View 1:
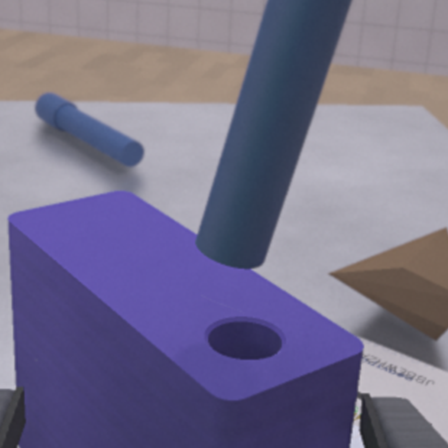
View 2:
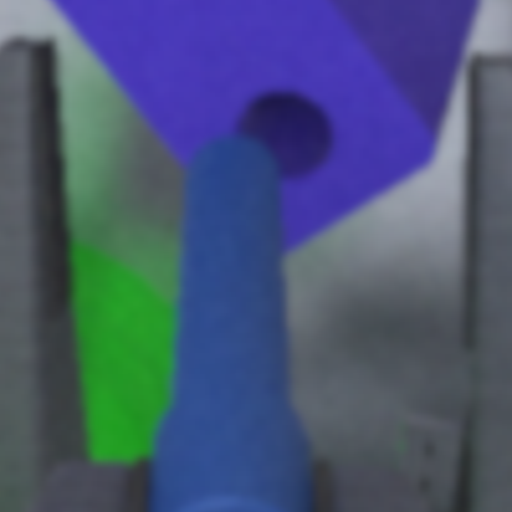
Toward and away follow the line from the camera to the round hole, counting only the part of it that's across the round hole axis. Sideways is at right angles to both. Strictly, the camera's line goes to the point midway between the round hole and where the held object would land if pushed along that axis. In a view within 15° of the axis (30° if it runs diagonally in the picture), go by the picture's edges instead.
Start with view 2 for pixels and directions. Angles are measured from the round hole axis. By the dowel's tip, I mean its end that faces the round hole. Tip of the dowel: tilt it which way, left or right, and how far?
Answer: 11.4° to the right

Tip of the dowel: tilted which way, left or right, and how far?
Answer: 11.4° to the left

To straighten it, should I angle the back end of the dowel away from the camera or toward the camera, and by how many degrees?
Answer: Away from the camera, 5.5 degrees

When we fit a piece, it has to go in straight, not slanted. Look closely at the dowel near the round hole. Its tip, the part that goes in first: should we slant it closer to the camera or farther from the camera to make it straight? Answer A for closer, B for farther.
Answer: A

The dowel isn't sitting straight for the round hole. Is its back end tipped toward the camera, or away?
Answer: Toward

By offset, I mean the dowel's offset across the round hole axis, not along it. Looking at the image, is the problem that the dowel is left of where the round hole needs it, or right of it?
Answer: It's left of it.

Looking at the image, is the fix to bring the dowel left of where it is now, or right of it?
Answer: The fix is to bring it right.
